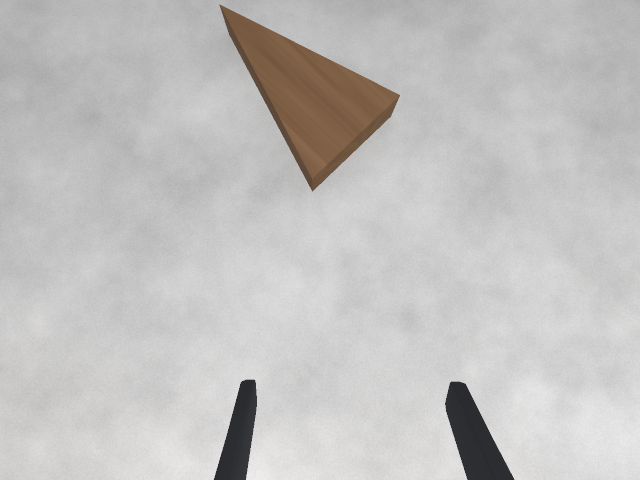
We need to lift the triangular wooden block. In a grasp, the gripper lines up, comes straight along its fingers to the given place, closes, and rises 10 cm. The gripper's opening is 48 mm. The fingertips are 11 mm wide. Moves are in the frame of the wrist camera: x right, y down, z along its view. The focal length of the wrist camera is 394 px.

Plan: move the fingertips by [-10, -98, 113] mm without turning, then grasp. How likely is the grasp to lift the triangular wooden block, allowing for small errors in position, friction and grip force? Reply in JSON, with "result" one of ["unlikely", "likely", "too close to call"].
{"result": "unlikely"}

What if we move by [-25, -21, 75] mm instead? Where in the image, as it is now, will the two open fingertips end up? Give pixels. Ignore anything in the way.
[228, 279] and [337, 280]

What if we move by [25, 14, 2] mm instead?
[353, 444] and [539, 445]

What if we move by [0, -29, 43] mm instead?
[275, 264] and [409, 266]

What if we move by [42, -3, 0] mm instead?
[423, 380] and [613, 382]
